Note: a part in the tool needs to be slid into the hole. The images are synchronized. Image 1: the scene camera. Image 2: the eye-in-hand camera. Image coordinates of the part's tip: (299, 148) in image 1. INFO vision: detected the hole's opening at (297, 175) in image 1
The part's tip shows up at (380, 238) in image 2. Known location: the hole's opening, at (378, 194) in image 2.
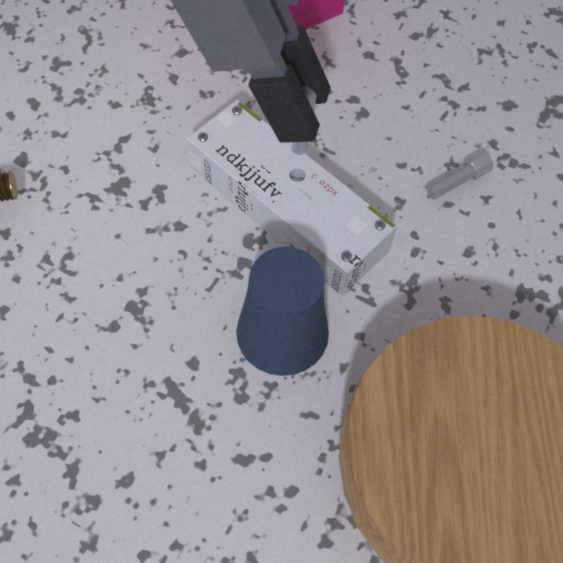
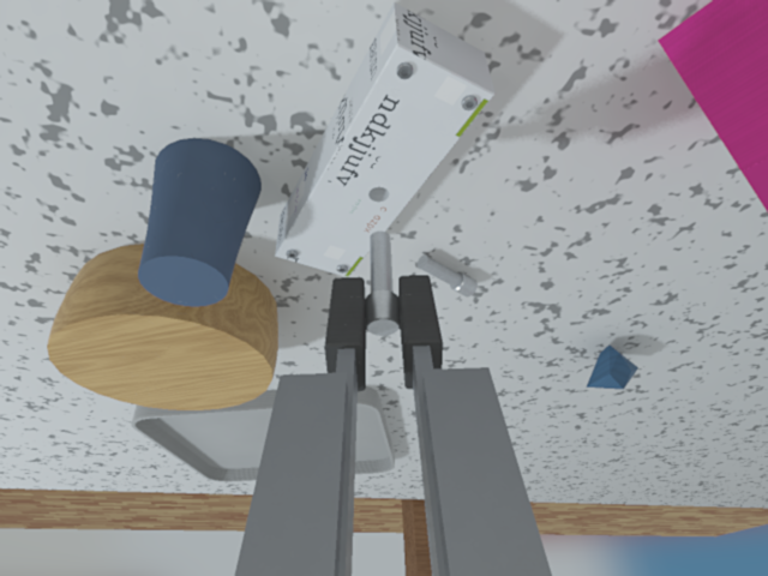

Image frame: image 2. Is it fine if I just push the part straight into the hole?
Yes. It's lined up and straight, so push it straight in.
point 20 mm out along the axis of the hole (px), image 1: (299, 148)
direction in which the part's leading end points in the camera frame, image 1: [-0.03, 0.46, 0.89]
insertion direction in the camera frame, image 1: [-0.03, 0.46, 0.89]
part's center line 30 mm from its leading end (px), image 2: (382, 314)
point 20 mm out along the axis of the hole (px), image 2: (380, 237)
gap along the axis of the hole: 20.5 mm
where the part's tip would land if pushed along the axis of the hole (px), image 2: (378, 194)
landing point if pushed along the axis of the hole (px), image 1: (297, 175)
